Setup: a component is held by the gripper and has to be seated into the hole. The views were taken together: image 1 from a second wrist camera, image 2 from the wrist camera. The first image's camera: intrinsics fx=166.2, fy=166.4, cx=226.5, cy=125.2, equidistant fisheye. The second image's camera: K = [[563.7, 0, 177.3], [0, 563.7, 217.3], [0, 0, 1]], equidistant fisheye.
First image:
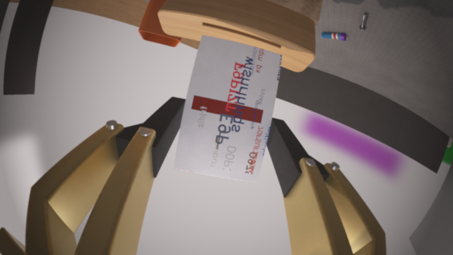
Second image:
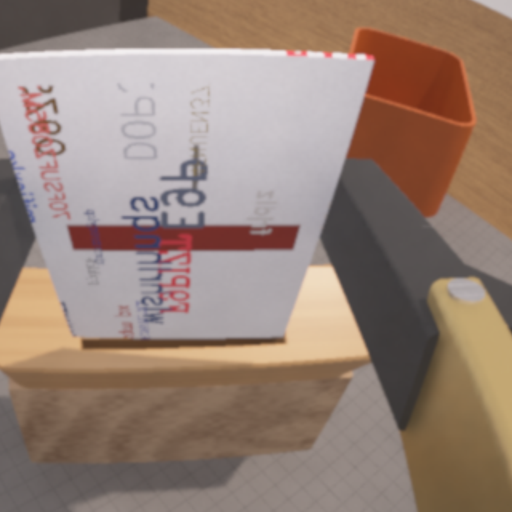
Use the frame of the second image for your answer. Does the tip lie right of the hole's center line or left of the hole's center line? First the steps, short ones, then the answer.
Tip at (177, 337), hole at (185, 342)
Gap along the axis ≈ 8.6 mm
Pushed straight in, it lands at (174, 343)
Its miss has a component of 11.3 px left
Scale that way ≈ 3.7 px/mm
Offset = 11.3 / 3.7 = 3.1 mm
Answer: Left
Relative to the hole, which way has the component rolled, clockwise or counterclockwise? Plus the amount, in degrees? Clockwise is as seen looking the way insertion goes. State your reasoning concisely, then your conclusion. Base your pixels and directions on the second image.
Across its tip, its midline runs from (77, 335) to (277, 335)
Matched to the hole, that would run from (77, 341) to (277, 330)
So it's rolled about 4° clockwise
Answer: Clockwise, 4 degrees
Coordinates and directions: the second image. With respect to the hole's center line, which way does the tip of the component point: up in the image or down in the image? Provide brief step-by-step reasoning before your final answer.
Tip at (177, 337)
50 mm back along its center line: (177, 216)
If it were straight, that would be at (210, 274)
The difference has a component of 60.7 px up in the image
At about 5.33 px/mm, that's 60.7 / 5.33 = 11.4 mm
Its back end leans asin(11.4 / 50) = 13° that way, so its tip points down in the image
Answer: Down
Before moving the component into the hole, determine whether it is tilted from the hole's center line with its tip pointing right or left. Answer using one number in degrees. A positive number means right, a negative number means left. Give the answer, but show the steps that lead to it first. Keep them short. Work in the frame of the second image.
Tip at (177, 337)
50 mm back along its center line: (177, 216)
If it were straight, that would be at (210, 274)
The difference has a component of 30.8 px left
At about 5.68 px/mm, that's 30.8 / 5.68 = 5.4 mm
Its back end leans asin(5.4 / 50) = 6° that way, so its tip points right
Answer: 6
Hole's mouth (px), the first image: (241, 33)
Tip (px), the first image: (243, 43)
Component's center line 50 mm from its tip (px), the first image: (227, 119)
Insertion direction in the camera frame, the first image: [0.28, -0.94, 0.20]
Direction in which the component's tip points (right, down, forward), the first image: [0.20, -0.98, -0.04]
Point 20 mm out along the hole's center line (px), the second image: (196, 325)
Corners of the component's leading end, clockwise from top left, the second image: (77, 334), (277, 334), (278, 337), (77, 337)
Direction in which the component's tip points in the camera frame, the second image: [0.00, 0.61, 0.79]
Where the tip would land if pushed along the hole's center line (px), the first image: (246, 34)
